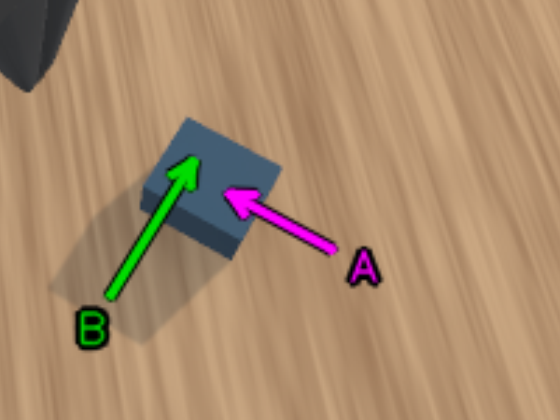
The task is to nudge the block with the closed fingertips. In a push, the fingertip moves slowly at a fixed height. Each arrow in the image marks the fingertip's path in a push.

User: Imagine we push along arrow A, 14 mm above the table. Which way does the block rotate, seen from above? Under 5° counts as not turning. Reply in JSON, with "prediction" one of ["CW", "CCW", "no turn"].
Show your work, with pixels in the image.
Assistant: The push goes from (331, 249) to (230, 194).
In the image, it goes mostly left.
The center of mass is at (209, 188). Projected to the push's height, it's at (211, 183).
The push's line passes through the center of mass.
Pushing left, through the center of mass, slides it with almost no turn.
Answer: {"prediction": "no turn"}
